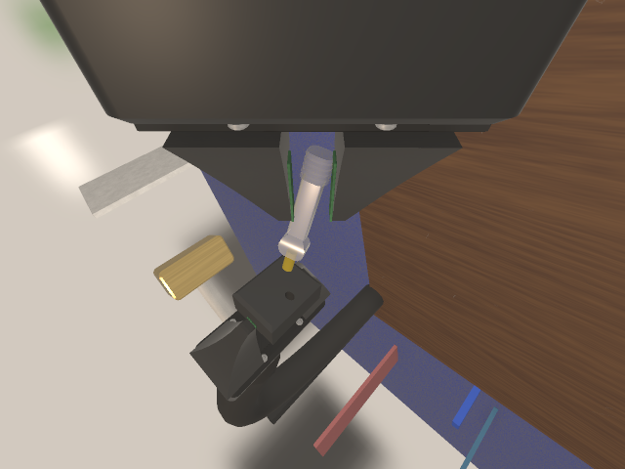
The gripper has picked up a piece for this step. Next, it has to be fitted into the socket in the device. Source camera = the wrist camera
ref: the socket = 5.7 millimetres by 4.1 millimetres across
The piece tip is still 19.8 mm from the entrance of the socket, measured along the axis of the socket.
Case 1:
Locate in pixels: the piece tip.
(287, 268)

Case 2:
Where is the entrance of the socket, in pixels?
(289, 295)

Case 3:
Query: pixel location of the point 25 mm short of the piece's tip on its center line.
(298, 229)

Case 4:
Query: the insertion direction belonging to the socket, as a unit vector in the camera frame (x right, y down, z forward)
[-0.06, 0.69, 0.73]

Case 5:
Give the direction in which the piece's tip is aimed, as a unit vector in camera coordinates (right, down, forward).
[-0.25, 0.74, 0.62]

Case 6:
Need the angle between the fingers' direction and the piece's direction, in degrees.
18 degrees

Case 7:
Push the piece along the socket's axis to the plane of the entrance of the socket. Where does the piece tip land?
(286, 290)

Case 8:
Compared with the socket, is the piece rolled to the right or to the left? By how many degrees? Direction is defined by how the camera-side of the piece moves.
Right, 20 degrees

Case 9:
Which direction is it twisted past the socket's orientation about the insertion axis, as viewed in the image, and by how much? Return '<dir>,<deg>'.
counterclockwise,20

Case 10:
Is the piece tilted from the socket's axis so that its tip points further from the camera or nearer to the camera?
Nearer

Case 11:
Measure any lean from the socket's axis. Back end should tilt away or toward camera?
toward

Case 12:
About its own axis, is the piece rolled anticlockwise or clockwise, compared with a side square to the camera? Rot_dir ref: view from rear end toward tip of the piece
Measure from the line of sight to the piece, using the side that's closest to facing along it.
Clockwise

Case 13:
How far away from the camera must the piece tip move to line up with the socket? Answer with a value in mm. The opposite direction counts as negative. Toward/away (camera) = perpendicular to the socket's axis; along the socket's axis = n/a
-2.9

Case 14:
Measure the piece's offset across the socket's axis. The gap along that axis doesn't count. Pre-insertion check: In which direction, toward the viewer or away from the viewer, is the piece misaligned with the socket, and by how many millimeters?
Away from the viewer, 2.9 mm

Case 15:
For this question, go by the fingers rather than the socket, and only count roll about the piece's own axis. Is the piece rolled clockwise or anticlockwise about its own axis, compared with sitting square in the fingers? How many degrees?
Clockwise, 20 degrees

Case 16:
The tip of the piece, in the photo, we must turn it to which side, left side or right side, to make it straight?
right

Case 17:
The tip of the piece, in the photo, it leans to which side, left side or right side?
left
